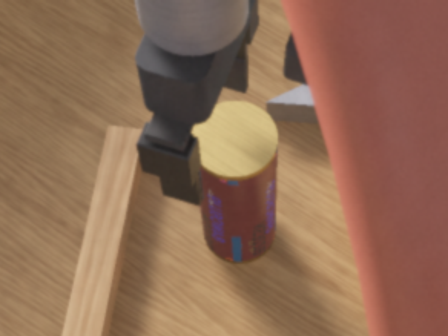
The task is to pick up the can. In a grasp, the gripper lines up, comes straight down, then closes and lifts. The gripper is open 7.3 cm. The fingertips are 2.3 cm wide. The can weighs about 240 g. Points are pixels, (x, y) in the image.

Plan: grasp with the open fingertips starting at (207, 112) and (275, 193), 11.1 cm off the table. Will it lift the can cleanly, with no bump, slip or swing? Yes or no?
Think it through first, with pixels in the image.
Way in: clear.
The fingers overlap it by 2.3 cm from their tips.
Width at the pads: 5.2 cm
Once gripped, the pads press on it head-on.
Weight: about 240 g
Center of mass: (237, 188), 0.4 cm horizontally from the middle of where it's gripped
The pads can hold that.
Answer: Yes
